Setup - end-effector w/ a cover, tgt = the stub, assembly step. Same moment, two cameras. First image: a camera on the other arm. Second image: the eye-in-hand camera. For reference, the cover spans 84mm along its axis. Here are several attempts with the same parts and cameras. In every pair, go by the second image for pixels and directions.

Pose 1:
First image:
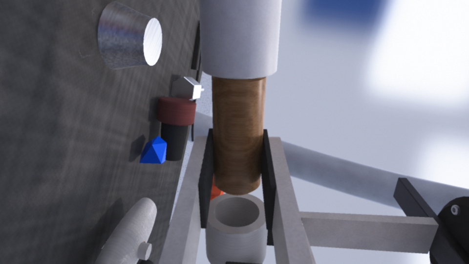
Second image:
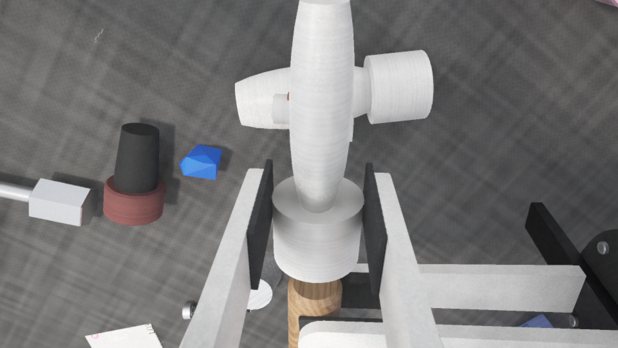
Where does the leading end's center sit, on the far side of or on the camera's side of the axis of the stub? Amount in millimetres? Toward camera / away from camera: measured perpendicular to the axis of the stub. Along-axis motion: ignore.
0.0 mm
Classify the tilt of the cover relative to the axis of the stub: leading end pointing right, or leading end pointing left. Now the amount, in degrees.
0°
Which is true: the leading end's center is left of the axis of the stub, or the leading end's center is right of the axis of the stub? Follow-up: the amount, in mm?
0.0 mm
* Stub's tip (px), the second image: (315, 282)
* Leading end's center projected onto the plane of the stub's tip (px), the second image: (315, 282)
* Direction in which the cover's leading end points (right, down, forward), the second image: [-0.02, 0.86, 0.51]

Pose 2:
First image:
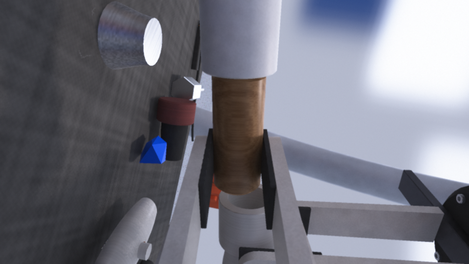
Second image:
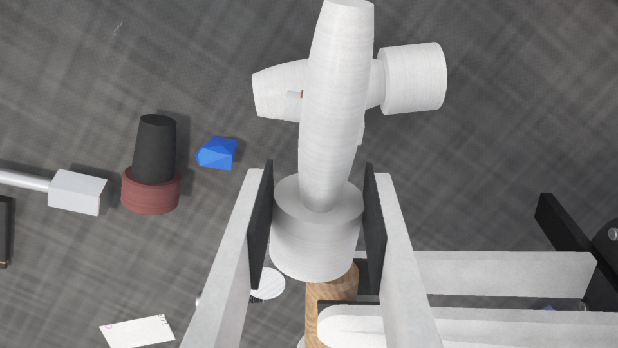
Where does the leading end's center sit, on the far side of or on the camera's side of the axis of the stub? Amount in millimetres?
Camera's side, 5.8 mm
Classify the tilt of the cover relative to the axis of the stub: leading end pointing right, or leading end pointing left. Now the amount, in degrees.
Left, 6°
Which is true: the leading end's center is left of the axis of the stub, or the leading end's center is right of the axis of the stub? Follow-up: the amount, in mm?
Left, 8.4 mm
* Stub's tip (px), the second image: (332, 268)
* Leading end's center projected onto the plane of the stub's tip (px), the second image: (310, 277)
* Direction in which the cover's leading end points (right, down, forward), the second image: [-0.11, 0.85, 0.51]
